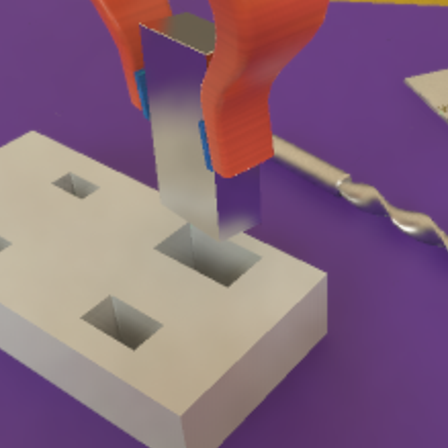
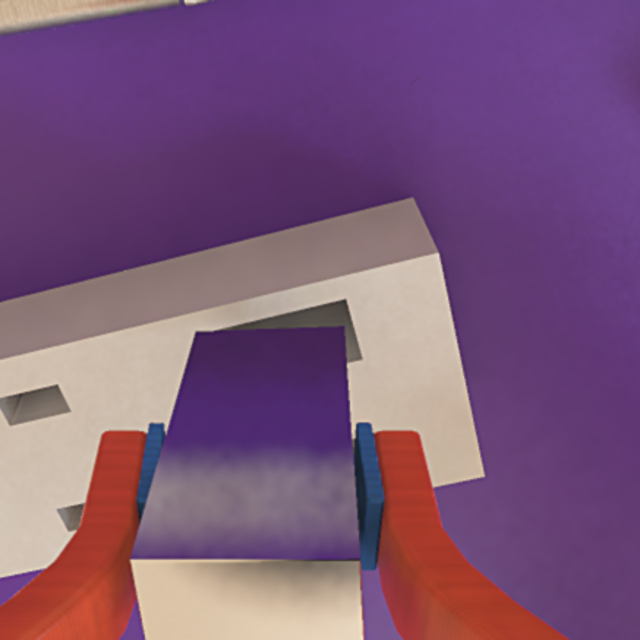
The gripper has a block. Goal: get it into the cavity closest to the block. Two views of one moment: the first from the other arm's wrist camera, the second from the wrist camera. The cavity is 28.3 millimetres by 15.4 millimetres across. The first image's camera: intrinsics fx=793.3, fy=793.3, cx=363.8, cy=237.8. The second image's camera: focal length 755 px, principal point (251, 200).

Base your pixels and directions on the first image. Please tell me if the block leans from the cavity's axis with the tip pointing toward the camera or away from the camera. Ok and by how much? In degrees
6.5 deg toward

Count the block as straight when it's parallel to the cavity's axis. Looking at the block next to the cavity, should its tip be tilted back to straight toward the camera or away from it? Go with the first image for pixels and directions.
Its tip should be tilted back away from the camera.

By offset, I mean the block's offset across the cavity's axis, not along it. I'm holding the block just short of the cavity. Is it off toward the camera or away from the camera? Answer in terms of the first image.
It's off away from the camera.

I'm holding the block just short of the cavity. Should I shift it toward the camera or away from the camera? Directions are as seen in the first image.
I should shift it toward the camera.

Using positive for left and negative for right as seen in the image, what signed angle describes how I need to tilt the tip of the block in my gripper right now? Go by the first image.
-1.7°

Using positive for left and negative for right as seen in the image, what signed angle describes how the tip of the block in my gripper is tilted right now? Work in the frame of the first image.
1.7°

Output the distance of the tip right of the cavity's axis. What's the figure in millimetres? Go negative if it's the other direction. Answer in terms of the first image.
2.1

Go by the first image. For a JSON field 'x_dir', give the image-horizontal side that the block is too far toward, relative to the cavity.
right

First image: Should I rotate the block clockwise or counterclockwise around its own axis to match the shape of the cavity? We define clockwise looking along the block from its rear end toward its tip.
Counterclockwise

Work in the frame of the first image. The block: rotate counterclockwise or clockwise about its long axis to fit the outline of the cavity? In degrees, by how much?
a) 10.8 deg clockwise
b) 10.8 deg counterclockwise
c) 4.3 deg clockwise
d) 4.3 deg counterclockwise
b
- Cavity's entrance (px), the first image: (207, 252)
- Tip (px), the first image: (210, 213)
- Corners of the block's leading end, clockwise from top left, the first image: (160, 203), (202, 186), (261, 223), (219, 243)
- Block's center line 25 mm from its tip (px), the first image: (204, 134)
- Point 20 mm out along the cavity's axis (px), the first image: (200, 198)
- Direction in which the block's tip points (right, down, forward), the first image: [-0.04, 0.83, 0.56]
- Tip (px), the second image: (272, 362)
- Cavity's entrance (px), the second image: (286, 345)
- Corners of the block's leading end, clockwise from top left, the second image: (195, 330), (344, 325), (347, 393), (204, 396)
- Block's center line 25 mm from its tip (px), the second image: (263, 451)
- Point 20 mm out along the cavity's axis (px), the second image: (291, 413)
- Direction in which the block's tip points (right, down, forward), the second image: [0.08, -0.36, 0.93]
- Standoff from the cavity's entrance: 10.5 mm
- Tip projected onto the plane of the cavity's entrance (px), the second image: (270, 329)
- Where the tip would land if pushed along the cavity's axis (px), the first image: (213, 241)

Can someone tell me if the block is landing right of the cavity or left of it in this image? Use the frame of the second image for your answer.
It's landing left of it.

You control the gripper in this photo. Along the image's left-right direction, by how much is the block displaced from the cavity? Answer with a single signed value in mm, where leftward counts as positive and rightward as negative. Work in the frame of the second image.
+3.0 mm
